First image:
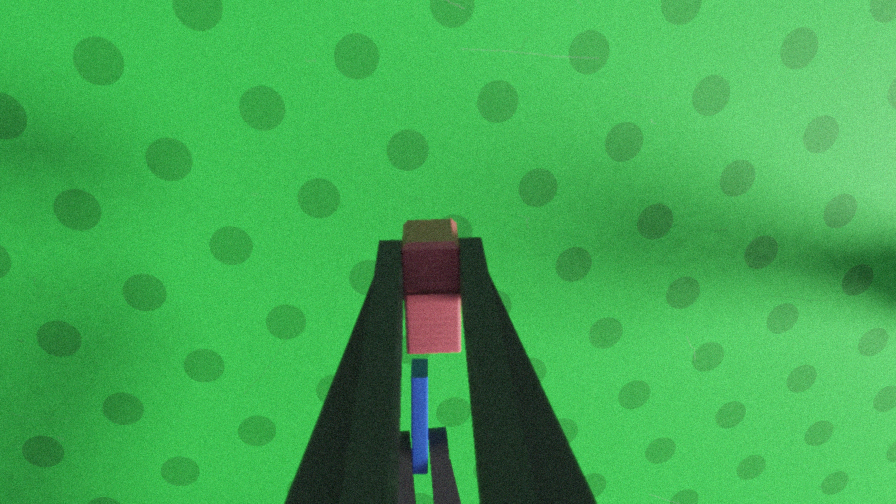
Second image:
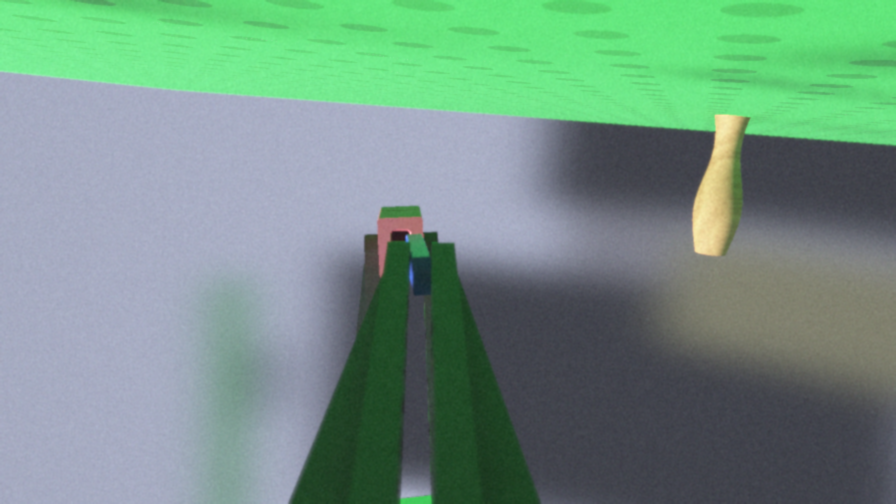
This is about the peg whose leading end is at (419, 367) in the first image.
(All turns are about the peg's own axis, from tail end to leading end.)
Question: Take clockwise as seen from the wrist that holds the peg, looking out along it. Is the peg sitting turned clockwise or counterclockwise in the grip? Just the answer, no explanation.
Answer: Counterclockwise

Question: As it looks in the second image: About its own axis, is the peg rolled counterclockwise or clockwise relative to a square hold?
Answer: Counterclockwise
